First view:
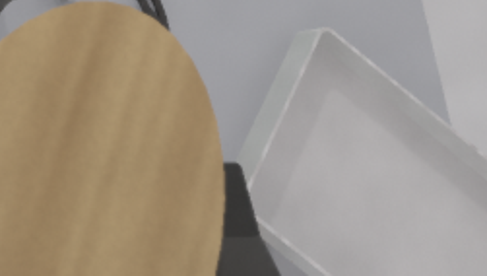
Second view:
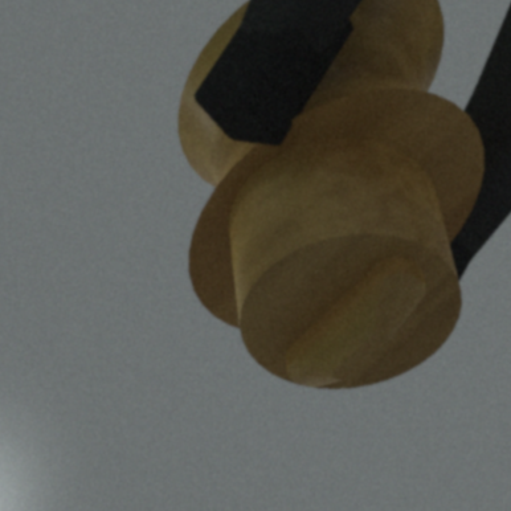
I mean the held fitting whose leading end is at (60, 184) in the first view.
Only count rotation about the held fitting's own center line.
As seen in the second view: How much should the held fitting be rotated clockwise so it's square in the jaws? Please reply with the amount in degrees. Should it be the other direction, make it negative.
19.7
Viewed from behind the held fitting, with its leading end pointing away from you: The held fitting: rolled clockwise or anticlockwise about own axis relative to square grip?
Clockwise
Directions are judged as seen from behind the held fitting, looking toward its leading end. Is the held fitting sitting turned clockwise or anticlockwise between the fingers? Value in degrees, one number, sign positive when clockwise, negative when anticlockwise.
19.7
